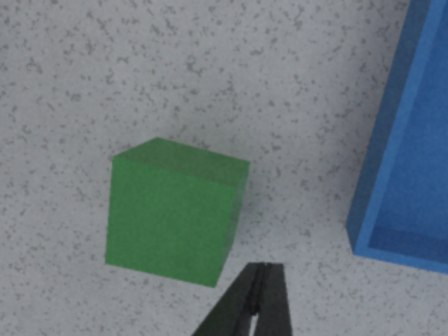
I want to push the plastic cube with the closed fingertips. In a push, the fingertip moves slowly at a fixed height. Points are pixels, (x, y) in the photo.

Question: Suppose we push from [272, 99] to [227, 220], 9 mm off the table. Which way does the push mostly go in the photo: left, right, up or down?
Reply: down

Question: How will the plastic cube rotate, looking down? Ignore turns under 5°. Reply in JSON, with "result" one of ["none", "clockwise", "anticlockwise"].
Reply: {"result": "clockwise"}
